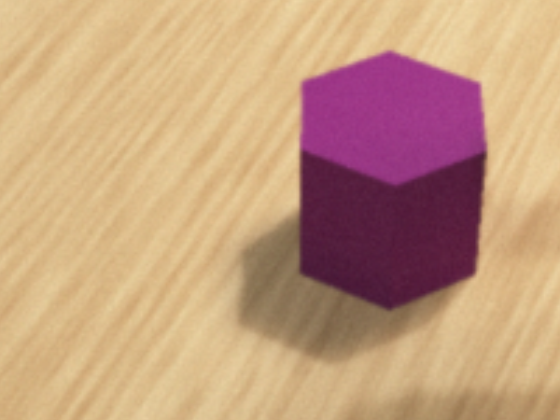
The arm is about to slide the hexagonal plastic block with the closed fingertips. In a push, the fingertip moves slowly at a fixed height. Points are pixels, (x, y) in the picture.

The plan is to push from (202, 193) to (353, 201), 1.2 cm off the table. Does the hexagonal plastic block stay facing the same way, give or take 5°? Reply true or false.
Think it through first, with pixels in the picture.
In the picture, it goes mostly right.
The center of mass is at (389, 179). Projected to the push's height, it's at (388, 201).
The push's line passes through the center of mass.
Pushing right, through the center of mass, slides it with almost no turn.
Answer: true
